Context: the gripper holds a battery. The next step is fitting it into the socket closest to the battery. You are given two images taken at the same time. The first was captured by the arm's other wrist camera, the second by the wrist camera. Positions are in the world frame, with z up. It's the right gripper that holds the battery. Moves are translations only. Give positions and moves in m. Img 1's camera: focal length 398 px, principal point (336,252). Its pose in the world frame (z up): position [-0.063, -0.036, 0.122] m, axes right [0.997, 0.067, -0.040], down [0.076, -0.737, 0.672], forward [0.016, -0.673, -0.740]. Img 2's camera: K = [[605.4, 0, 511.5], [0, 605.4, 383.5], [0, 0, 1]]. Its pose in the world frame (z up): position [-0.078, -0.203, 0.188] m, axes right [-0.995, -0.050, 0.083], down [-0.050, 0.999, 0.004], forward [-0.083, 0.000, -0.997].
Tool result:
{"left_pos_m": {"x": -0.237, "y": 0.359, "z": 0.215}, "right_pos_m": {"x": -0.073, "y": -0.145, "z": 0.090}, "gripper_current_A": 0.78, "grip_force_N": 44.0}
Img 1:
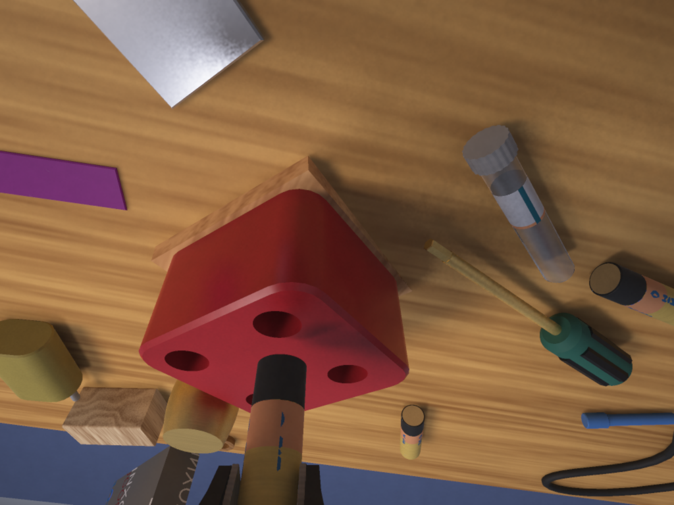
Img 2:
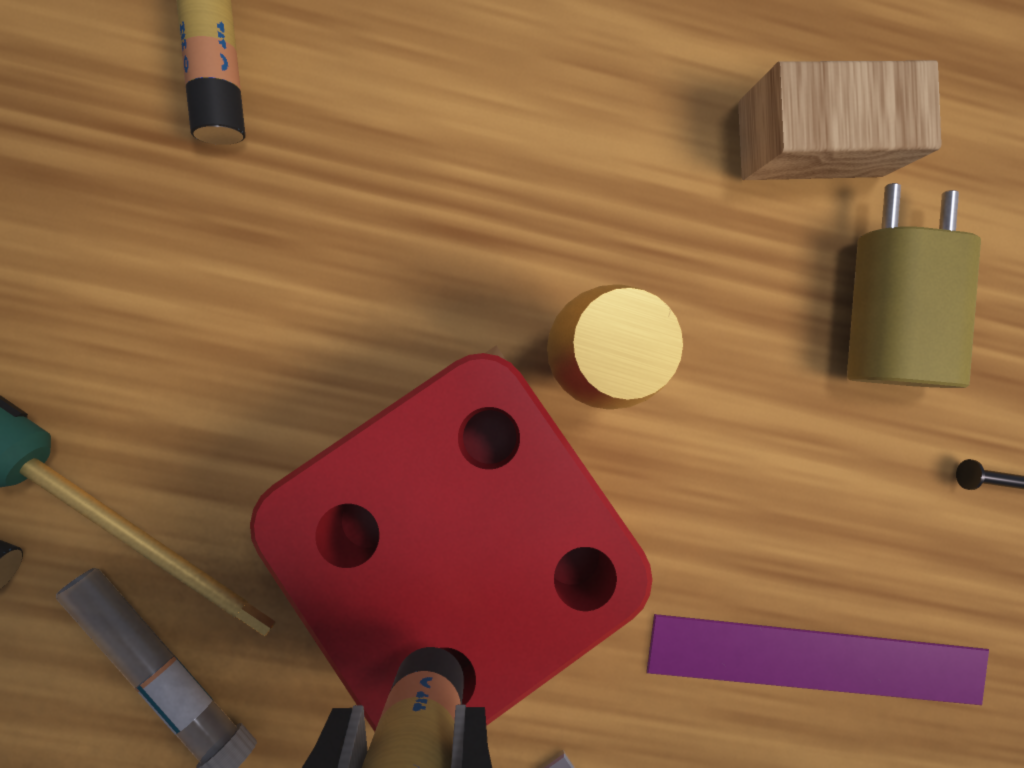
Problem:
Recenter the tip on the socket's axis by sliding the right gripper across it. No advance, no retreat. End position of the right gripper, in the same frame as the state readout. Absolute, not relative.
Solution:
{"x": -0.075, "y": -0.141, "z": 0.090}
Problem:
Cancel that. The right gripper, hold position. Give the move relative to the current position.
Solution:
{"x": 0.000, "y": 0.000, "z": 0.000}
